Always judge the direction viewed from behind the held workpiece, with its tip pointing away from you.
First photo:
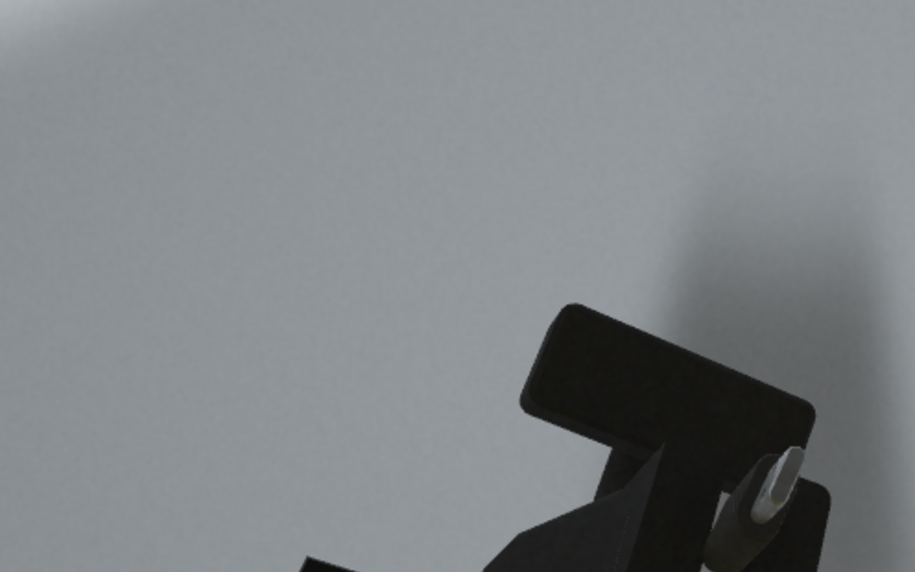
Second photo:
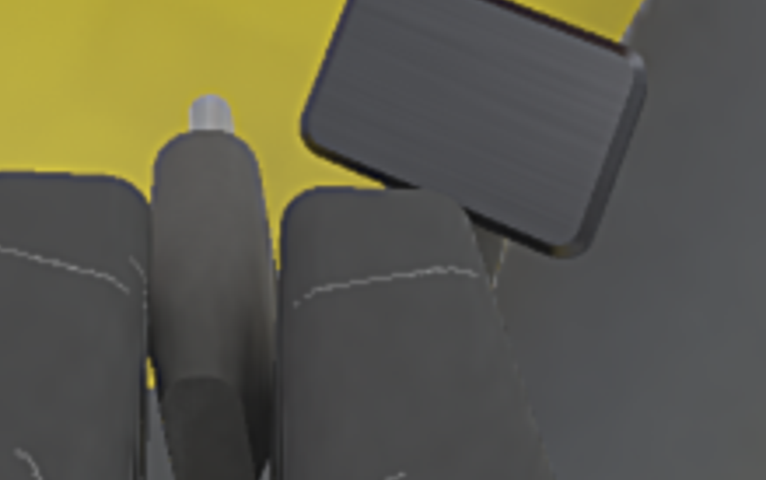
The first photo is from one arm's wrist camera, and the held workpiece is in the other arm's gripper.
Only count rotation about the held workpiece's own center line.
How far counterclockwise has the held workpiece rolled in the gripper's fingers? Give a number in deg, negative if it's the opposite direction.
11
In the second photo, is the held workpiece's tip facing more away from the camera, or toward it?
Away
